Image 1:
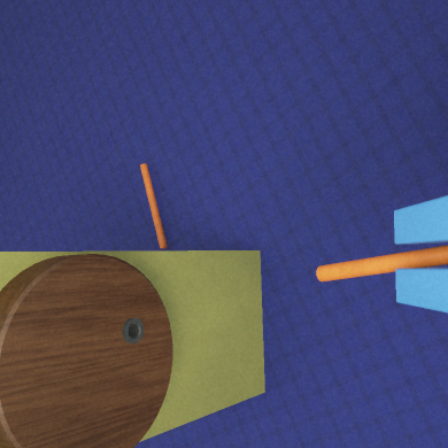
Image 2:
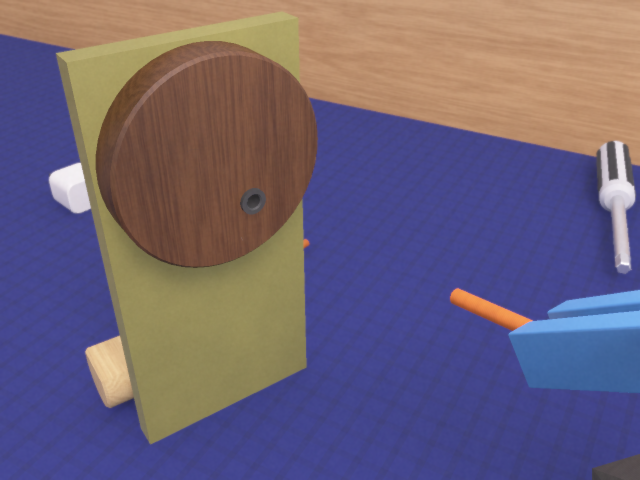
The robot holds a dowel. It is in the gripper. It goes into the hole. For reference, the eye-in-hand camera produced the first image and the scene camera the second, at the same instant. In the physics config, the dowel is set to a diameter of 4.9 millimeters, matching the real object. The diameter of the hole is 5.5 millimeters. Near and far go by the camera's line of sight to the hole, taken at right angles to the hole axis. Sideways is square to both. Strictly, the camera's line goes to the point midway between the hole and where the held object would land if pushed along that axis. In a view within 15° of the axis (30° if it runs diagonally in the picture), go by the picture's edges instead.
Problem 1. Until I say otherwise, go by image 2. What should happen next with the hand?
Swing the dowel's back end 10° toward the bottom of the picture, pivoting on its tip. Shift the dowel 15.3 mm toward the bottom of the picture and 14.6 mm to the near side. Then push it straight in.
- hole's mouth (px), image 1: (134, 330)
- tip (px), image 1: (320, 274)
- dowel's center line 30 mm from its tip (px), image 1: (412, 260)
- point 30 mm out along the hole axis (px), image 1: (191, 334)
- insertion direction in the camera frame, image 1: [-0.81, 0.01, 0.59]
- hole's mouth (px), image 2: (254, 202)
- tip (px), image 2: (454, 295)
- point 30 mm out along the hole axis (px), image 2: (299, 238)
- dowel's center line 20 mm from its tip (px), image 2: (511, 321)
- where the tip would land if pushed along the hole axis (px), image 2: (301, 187)
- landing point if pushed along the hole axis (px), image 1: (133, 277)
